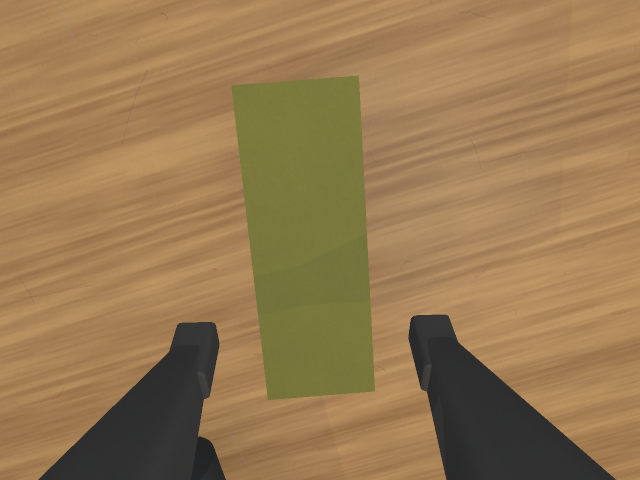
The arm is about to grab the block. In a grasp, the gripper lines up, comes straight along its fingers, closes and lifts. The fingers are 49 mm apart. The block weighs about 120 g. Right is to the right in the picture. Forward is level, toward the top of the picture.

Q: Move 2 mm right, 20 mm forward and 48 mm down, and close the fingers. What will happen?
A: It's held firmly, and lifts cleanly.
